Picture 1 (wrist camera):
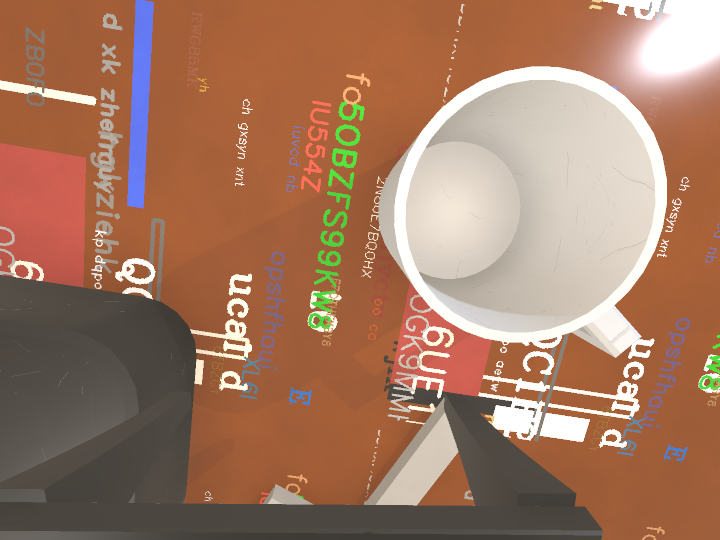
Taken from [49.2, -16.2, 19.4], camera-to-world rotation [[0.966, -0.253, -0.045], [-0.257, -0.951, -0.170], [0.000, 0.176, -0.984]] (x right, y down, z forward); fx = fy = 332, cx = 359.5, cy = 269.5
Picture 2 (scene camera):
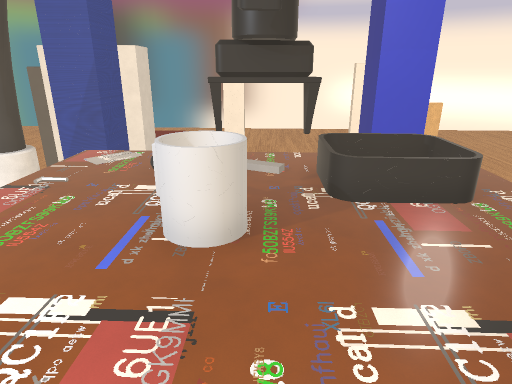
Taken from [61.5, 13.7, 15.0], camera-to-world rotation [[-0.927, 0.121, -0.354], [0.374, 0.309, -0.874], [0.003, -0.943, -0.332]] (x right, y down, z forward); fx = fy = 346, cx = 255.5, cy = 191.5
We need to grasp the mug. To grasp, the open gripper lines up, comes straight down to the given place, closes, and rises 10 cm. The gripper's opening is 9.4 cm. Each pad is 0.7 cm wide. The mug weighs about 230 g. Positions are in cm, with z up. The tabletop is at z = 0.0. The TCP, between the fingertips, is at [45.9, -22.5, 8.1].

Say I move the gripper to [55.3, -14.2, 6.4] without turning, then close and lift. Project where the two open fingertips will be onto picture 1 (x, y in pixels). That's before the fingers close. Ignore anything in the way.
[378, 114] and [634, 117]

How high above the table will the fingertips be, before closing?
6.4 cm

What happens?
It slips out as the fingers close.

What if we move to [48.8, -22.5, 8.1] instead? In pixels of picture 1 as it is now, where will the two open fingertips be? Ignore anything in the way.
[264, 380] and [520, 382]

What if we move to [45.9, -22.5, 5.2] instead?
[223, 363] and [428, 364]

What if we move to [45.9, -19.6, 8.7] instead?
[152, 333] and [430, 335]

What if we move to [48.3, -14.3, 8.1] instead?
[173, 161] and [460, 164]

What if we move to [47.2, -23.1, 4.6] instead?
[257, 363] and [455, 365]

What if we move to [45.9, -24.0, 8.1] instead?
[205, 435] and [453, 437]

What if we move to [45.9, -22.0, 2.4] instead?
[241, 332] and [416, 333]

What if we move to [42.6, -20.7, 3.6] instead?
[161, 332] and [349, 334]
